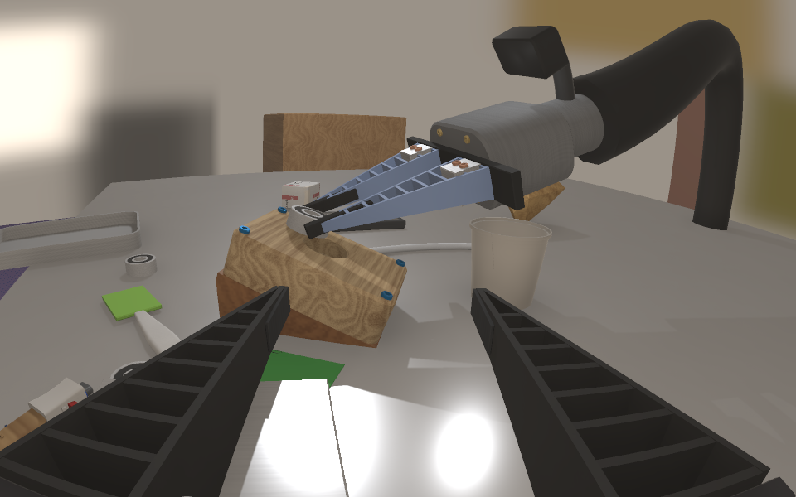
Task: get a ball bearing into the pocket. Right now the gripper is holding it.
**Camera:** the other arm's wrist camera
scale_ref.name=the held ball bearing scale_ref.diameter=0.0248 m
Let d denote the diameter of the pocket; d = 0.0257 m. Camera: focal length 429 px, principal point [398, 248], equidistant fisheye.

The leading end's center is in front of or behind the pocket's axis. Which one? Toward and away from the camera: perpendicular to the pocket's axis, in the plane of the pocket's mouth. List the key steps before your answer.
Leading end at [306, 229], pocket at [326, 246]
Gap along the axis ≈ 1.7 mm
Pushed straight in, it lands at [305, 232]
Its miss has a component of 6.1 px away from the viewer
Scale that way ≈ 0.64 px/mm
Offset = 6.1 / 0.64 = 9.5 mm
Answer: behind

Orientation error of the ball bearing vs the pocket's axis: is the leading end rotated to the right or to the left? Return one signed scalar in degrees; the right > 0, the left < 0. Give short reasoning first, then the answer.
Leading end at [306, 229]
10 mm back along its center line: [312, 213]
If it were straight, that would be at [312, 213]
The difference has a component of 0.5 px to the left
At about 1.76 px/mm, that's 0.5 / 1.76 = 0.3 mm
Its rear end leans asin(0.3 / 10) = 2° that way, so its leading end points to the right
Answer: 2

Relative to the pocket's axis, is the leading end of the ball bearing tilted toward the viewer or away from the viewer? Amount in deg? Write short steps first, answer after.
If it were straight, the ball bearing would be seen about 70° from end-on
It's seen about 76° from end-on
Its rear end leans 76 - 70 = 6° away from the viewer, so its leading end points toward the viewer
Answer: toward, 6°

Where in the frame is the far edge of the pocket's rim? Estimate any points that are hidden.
[328, 238]

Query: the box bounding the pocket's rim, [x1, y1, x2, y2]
[304, 235, 347, 257]

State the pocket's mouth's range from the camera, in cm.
23.8 cm

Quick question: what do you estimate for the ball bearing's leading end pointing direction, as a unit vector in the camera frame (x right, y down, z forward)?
[-0.35, 0.91, 0.22]
